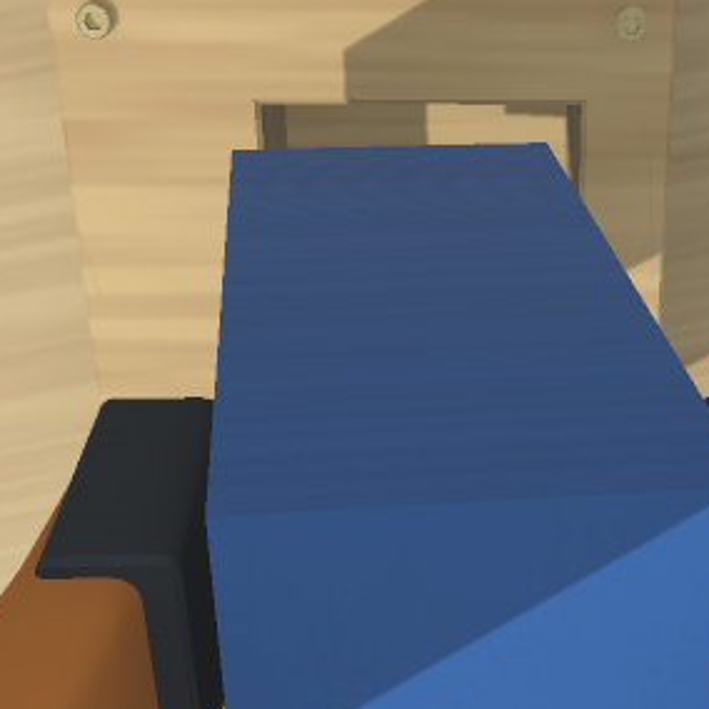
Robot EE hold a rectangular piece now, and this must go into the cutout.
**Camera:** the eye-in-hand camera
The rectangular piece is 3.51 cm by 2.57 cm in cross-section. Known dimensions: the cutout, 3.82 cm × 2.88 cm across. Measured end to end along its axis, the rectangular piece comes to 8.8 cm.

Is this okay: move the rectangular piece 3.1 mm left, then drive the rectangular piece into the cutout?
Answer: No. That move goes the wrong way. Tilt the rectangular piece's back end 6° left, pivoting on its tip. Move the rectangular piece 3.1 mm right. Then guide it straight in.
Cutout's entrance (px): (424, 224)
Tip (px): (395, 257)
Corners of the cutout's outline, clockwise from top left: (259, 104), (581, 105), (576, 334), (276, 336)
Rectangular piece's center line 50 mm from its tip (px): (435, 436)
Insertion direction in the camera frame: [-0.05, -0.48, 0.87]
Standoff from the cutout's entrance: 14.0 mm
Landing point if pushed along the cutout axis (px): (398, 223)
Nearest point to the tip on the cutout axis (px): (422, 258)
